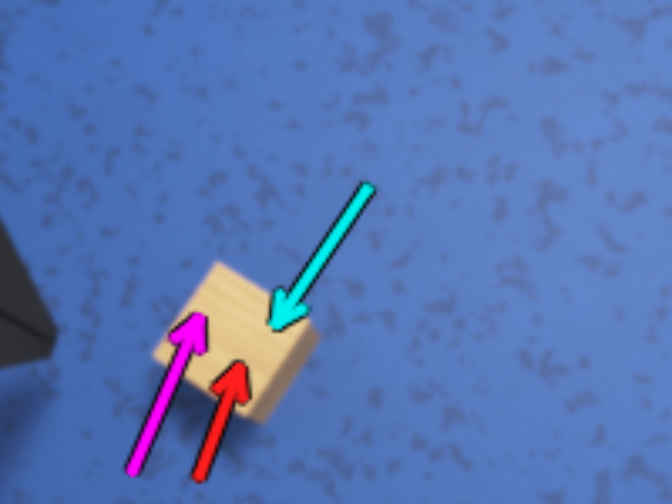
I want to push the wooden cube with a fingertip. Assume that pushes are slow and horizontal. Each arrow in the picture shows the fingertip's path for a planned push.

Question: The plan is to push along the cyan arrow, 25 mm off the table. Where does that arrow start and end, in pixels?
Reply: From (367, 188) to (276, 323)

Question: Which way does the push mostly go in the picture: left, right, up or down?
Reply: down

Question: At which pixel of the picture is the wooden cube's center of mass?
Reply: (241, 346)

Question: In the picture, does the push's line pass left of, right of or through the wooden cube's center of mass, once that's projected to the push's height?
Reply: Right of it

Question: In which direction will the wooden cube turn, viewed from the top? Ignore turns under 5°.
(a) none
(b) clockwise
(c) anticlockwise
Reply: b
